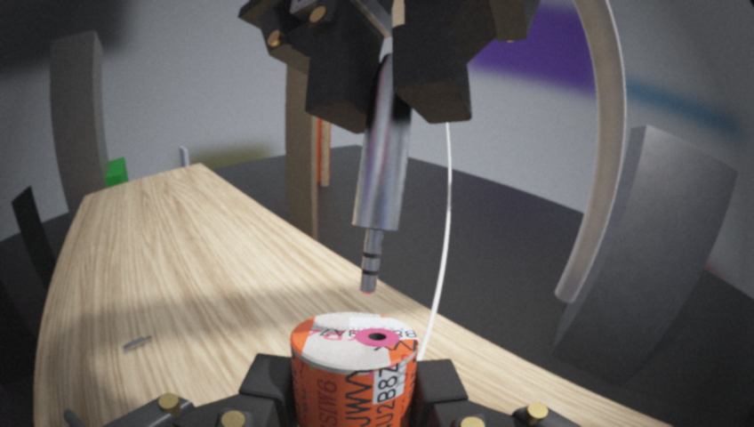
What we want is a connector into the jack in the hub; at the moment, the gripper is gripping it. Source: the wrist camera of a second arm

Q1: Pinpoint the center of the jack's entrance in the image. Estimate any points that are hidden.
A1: [377, 336]
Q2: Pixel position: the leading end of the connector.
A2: [367, 292]
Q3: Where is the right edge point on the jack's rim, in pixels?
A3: [386, 337]
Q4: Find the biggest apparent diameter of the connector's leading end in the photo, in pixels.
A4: 11
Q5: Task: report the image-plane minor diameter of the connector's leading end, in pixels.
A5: 3
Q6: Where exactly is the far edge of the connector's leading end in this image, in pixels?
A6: [367, 290]
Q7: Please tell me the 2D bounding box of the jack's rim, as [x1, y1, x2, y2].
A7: [367, 332, 386, 341]
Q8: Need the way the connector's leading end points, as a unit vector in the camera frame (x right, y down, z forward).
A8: [-0.13, 0.99, 0.06]
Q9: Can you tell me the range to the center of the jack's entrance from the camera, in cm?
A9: 6.2 cm
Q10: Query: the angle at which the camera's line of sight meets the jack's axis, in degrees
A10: 64.2
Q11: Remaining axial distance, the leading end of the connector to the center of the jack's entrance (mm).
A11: 10 mm
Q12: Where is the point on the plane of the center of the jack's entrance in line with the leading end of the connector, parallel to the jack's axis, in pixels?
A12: [365, 336]
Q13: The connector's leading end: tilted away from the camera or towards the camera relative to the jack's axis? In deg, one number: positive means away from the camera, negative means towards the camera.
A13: +1.2
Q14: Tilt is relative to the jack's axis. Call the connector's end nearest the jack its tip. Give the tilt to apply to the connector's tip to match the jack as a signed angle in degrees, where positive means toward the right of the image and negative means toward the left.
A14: +4.9°
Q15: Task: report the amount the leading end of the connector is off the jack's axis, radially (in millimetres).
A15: 3
